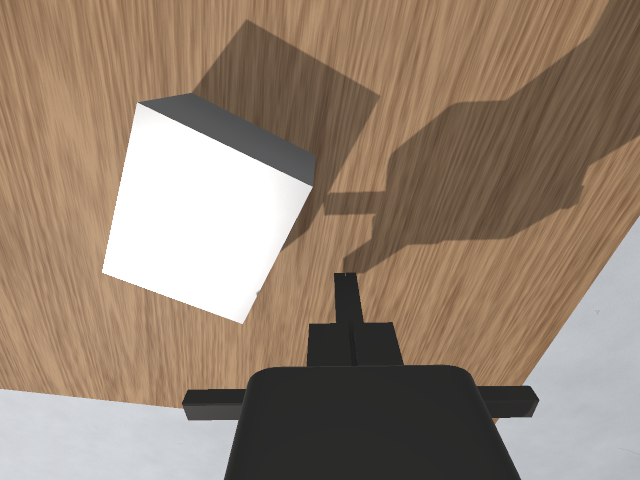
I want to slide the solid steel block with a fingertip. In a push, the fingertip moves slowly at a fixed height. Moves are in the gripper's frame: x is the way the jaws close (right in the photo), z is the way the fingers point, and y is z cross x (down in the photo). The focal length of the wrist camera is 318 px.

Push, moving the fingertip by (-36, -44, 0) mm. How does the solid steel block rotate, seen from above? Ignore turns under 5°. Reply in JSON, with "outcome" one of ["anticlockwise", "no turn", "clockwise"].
{"outcome": "anticlockwise"}
